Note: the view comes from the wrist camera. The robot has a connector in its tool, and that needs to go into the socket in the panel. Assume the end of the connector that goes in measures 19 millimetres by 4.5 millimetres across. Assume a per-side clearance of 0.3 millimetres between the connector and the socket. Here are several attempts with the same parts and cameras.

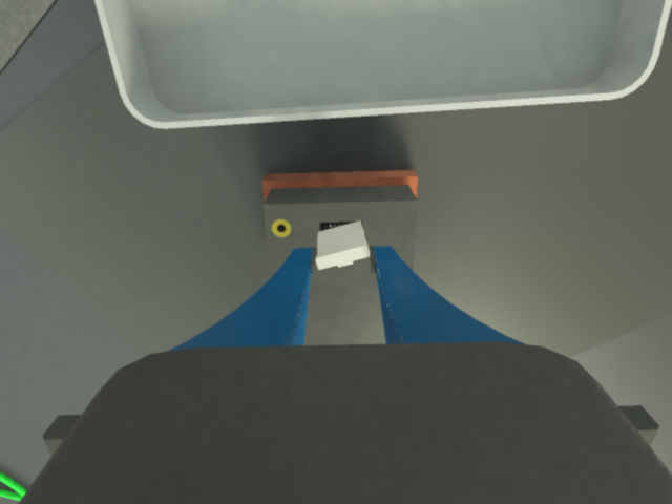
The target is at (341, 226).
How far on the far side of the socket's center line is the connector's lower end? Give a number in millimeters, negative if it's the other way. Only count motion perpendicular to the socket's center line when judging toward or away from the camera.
-2
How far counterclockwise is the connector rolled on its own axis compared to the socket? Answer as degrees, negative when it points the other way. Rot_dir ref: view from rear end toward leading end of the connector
14.3
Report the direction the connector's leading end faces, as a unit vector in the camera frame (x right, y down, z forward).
[-0.03, -0.46, 0.89]

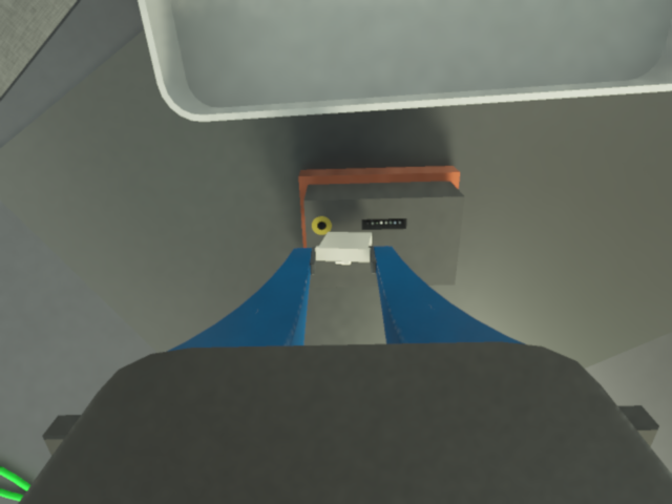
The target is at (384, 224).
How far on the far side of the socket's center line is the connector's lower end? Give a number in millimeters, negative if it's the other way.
2
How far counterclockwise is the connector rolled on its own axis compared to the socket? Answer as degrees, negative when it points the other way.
0.0
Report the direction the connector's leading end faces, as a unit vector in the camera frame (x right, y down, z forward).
[0.14, -0.31, 0.94]

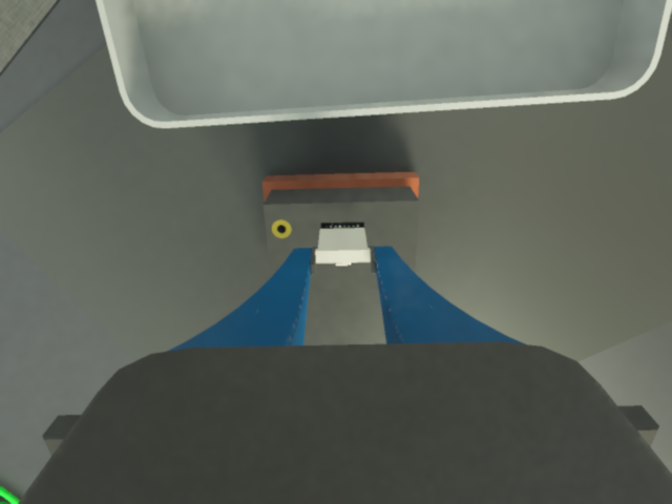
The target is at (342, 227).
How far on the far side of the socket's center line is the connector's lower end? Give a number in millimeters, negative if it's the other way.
0
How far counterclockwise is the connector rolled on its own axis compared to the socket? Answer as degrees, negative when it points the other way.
0.0
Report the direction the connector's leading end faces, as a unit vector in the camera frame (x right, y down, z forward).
[0.01, -0.41, 0.91]

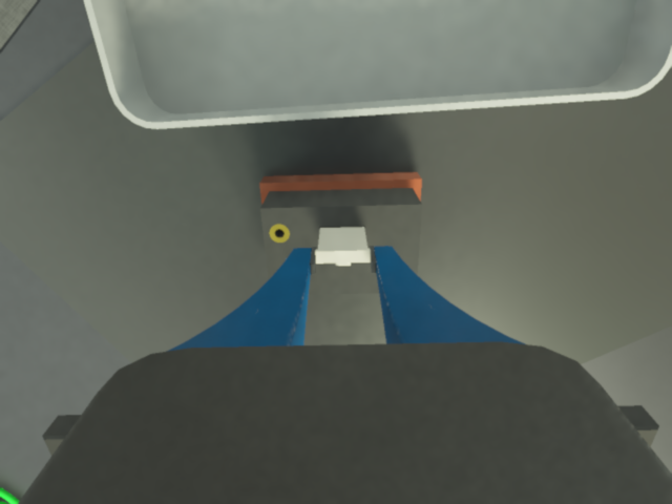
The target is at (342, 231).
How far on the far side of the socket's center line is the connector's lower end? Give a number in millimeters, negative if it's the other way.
0
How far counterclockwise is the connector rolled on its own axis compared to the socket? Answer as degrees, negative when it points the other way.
0.0
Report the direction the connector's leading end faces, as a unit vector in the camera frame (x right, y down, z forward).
[0.01, -0.43, 0.90]

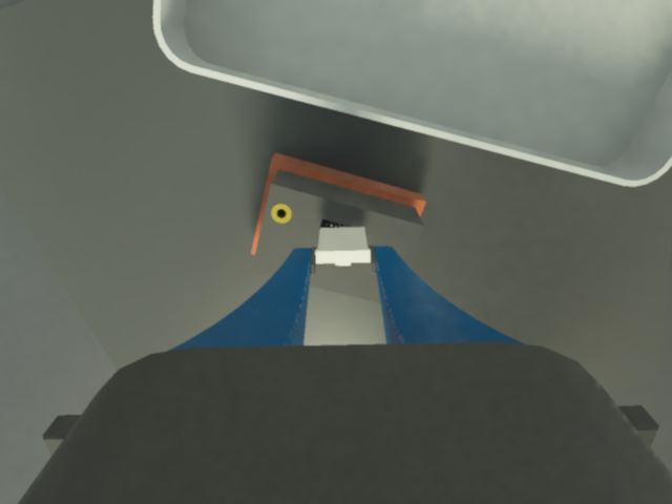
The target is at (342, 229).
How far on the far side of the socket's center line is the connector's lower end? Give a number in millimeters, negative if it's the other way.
0
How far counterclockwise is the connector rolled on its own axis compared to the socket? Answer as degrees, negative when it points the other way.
17.6
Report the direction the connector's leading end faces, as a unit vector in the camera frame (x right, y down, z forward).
[0.01, -0.43, 0.90]

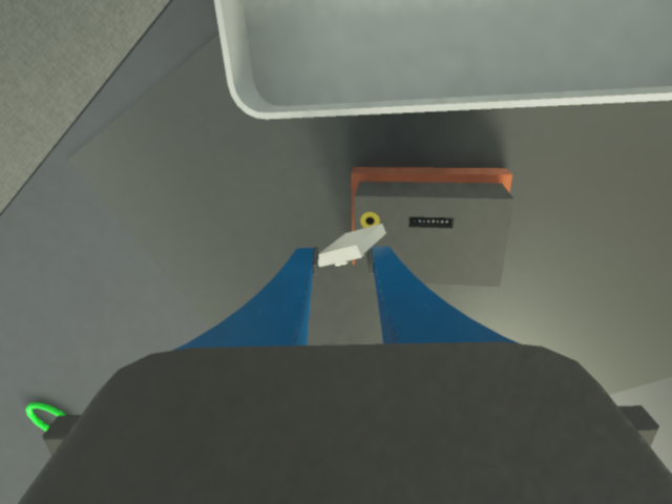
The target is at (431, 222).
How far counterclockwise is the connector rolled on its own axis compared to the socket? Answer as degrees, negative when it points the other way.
24.3
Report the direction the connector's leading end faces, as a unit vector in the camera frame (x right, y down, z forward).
[0.50, -0.40, 0.77]

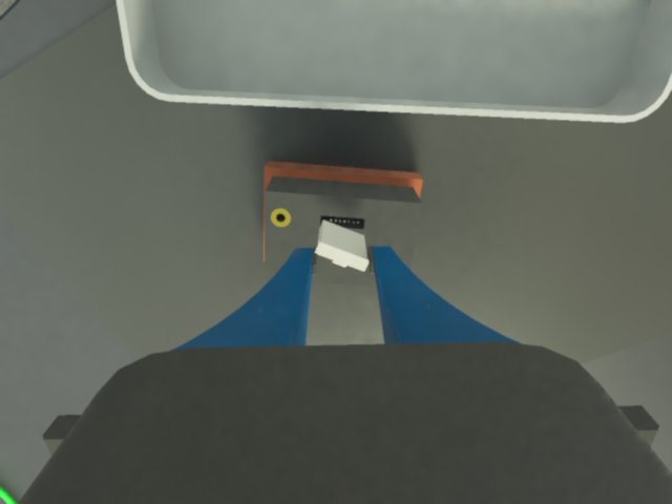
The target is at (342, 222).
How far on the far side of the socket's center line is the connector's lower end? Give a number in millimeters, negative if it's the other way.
2
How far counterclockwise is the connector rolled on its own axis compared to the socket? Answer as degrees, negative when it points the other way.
-17.8
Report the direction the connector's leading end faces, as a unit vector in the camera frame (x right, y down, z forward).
[0.01, -0.43, 0.90]

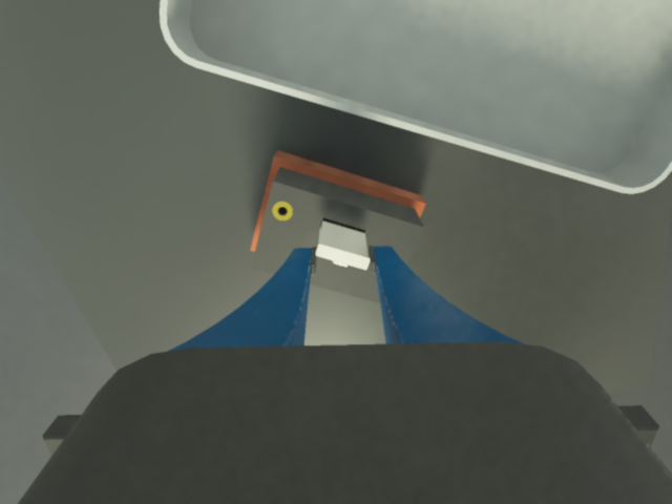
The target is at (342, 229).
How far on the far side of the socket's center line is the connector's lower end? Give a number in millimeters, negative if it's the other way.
0
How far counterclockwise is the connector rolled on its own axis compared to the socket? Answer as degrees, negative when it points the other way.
0.0
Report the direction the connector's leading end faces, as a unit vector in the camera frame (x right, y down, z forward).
[0.01, -0.44, 0.90]
